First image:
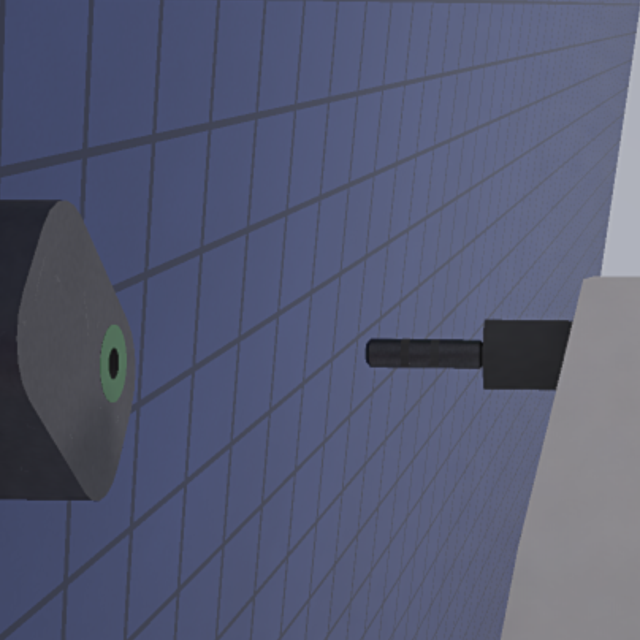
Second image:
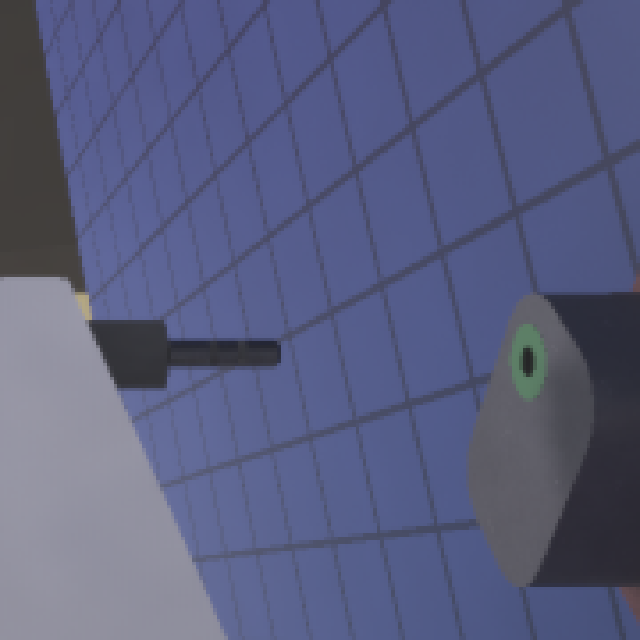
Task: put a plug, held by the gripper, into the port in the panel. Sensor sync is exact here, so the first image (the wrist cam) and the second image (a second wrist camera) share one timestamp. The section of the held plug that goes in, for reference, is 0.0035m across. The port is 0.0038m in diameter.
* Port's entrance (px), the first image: [113, 363]
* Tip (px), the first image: [366, 352]
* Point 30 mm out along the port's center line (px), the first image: [367, 366]
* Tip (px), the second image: [278, 353]
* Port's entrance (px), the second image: [528, 361]
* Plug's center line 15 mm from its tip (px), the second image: [154, 354]
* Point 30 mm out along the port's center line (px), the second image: [279, 364]
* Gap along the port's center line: 30 mm
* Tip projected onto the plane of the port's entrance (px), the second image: [522, 350]
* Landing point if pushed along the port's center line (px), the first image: [117, 349]

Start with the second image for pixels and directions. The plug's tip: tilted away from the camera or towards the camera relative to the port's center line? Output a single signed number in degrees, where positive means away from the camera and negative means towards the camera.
0.0

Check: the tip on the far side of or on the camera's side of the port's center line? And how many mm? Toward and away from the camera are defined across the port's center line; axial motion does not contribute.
1 mm to the far side

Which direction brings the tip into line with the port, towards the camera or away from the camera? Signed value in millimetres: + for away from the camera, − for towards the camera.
-1
